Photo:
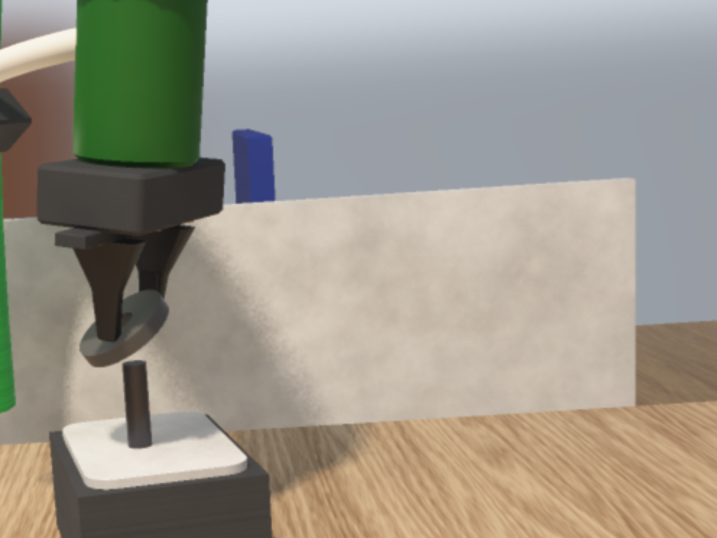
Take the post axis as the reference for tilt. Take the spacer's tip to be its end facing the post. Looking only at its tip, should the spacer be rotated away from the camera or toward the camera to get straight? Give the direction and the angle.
Toward the camera, 16°
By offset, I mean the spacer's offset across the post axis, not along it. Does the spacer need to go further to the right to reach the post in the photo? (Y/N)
Y
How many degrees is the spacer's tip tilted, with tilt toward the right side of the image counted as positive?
30°
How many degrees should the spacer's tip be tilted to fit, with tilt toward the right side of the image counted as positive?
-30°
